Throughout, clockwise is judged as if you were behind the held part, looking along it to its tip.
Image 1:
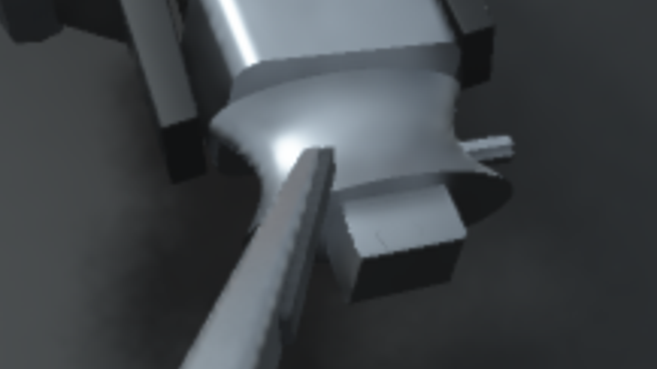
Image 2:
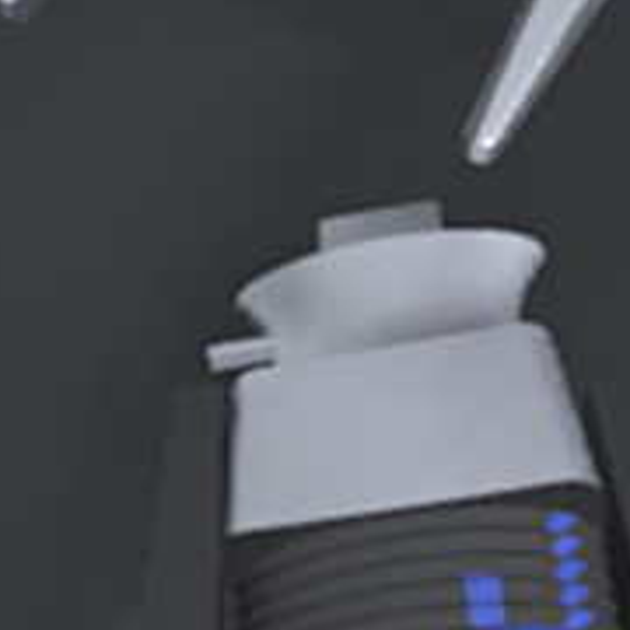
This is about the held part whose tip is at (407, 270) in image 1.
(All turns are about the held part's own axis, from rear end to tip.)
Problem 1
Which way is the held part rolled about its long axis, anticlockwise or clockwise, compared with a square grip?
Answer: anticlockwise
